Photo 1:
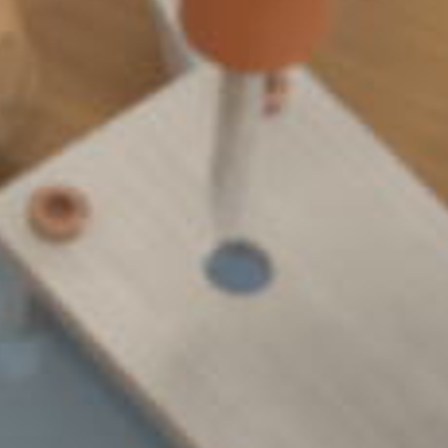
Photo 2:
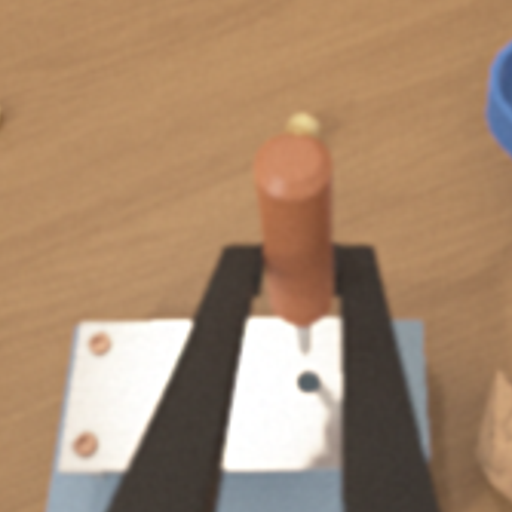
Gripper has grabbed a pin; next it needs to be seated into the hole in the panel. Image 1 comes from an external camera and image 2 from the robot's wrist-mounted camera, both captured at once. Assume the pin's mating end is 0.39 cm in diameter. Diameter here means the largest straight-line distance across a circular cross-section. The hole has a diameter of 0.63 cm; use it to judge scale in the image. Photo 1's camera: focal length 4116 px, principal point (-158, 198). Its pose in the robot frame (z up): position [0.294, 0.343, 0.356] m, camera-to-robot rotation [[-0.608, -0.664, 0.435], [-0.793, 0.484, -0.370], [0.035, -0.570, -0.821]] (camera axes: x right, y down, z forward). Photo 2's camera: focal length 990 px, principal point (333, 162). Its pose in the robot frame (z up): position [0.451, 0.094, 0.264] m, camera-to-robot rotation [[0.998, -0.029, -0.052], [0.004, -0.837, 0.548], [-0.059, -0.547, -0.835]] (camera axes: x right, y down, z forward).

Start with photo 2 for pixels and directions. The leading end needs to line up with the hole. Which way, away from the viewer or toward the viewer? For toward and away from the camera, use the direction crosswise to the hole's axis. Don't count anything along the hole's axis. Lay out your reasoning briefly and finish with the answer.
Photo 2: leading end at (305, 357), hole at (308, 381)
Photo 1: leading end at (222, 239), hole at (238, 265)
Let g be the gap along the axis, d the offset away from photo 2's camera, and s the offset to the right in photo 2
s ≈ 0.5 mm
In photo 2 it looks 5.4 mm out along the axis: 0.36 g + 0.93 d = 5.4
In photo 1 it looks 2.1 mm out along the axis: 0.57 g - 0.73 d + 0.37 s = 2.1
Solving: g = 7.2 mm, d = 3.0 mm
Final answer: toward

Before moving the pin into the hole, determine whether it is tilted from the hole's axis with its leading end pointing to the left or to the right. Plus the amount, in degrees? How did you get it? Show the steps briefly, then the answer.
Leading end at (305, 357)
50 mm back along its center line: (298, 255)
If it were straight, that would be at (282, 253)
The difference has a component of 15.3 px to the right
At about 5.41 px/mm, that's 15.3 / 5.41 = 2.8 mm
Its top leans asin(2.8 / 50) = 3° that way, so its leading end points to the left
Final answer: 3° left

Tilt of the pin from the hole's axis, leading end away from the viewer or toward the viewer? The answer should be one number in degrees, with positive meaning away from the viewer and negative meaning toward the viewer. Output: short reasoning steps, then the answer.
Leading end at (305, 357)
50 mm back along its center line: (298, 255)
If it were straight, that would be at (282, 253)
The difference has a component of 4.4 px toward the viewer
At about 4.76 px/mm, that's 4.4 / 4.76 = 0.9 mm
Its top leans asin(0.9 / 50) = 1° that way, so its leading end points away from the viewer
Final answer: 1
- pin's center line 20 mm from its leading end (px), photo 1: (240, 99)
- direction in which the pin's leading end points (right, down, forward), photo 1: [0.00, 0.61, 0.79]
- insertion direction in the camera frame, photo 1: [-0.04, 0.57, 0.82]
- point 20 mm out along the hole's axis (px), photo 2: (300, 347)
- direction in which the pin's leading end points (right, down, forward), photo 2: [0.00, 0.54, 0.84]
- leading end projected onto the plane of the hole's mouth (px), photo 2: (307, 368)
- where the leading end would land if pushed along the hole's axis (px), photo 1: (214, 283)
